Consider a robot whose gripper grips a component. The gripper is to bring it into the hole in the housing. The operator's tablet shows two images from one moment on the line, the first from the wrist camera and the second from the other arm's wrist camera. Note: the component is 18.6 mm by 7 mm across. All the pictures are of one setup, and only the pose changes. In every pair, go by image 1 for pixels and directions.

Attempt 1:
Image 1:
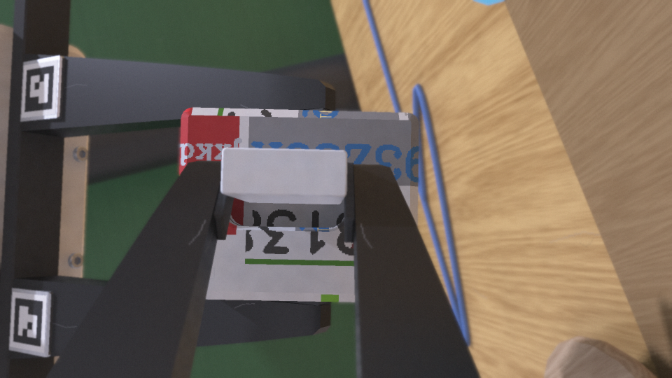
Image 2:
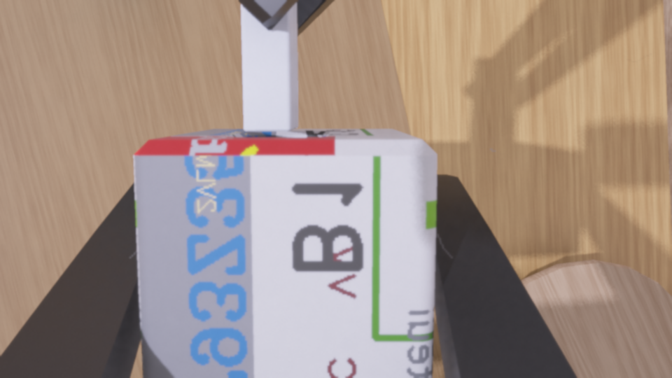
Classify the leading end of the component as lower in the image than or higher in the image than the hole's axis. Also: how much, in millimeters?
Higher, 1.6 mm
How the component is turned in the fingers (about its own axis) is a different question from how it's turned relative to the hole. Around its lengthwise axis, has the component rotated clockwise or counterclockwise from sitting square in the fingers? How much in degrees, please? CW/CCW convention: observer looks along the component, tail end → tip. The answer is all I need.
0.0°
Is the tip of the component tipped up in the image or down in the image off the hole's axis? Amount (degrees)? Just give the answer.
Down, 0.3°
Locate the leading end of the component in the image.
(294, 186)

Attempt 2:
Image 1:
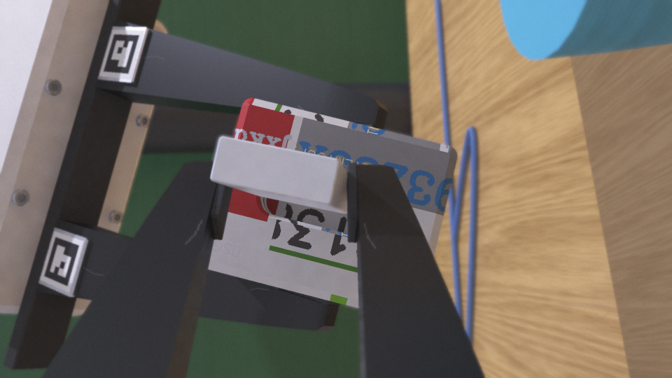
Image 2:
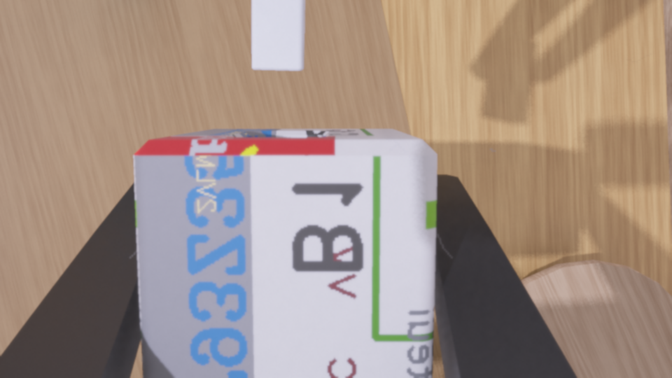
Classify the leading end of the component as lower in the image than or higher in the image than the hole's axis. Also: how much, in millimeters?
Higher, 0.6 mm
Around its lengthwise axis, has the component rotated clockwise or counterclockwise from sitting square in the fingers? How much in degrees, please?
Clockwise, 10.7°
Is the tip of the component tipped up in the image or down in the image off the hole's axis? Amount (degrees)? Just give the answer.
Up, 0.5°
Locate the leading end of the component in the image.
(305, 187)

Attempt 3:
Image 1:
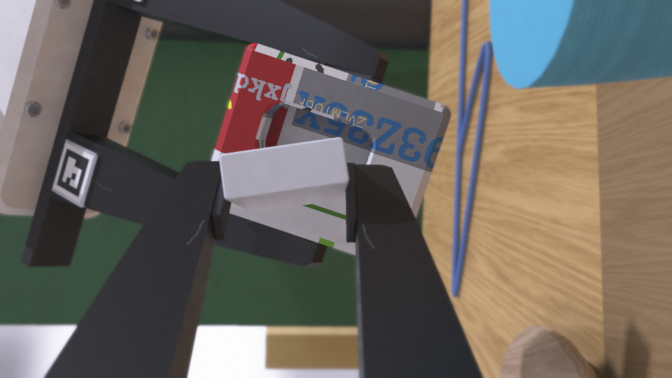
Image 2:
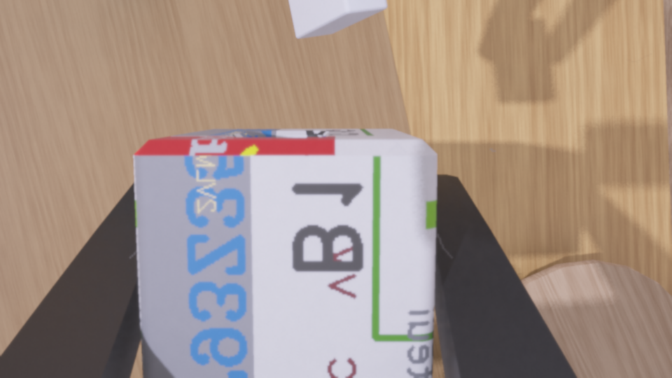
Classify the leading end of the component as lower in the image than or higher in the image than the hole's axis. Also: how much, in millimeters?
Lower, 8.4 mm
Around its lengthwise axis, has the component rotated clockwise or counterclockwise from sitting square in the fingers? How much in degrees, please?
Counterclockwise, 9.6°
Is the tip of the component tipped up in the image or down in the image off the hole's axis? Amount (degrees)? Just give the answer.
Down, 10.8°
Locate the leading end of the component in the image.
(294, 188)
